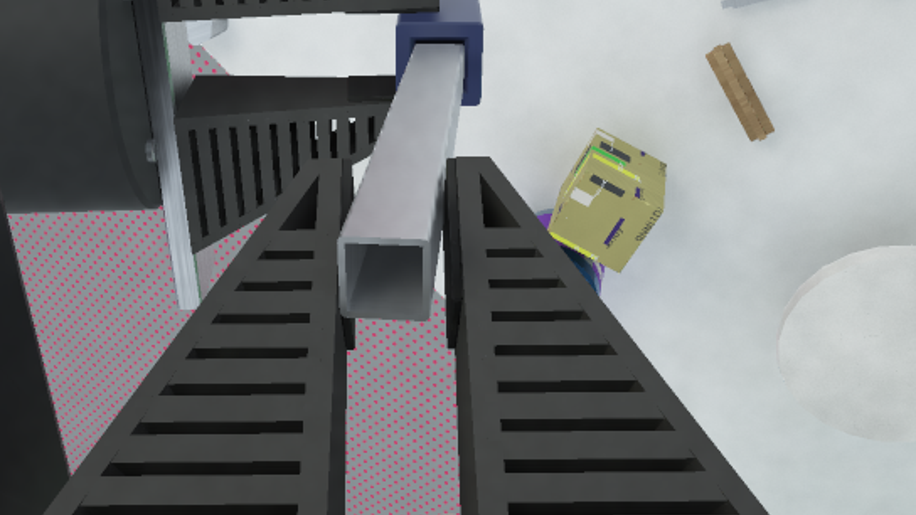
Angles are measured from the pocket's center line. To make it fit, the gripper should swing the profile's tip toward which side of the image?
Left
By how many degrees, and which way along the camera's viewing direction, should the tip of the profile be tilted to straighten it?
3° toward the camera
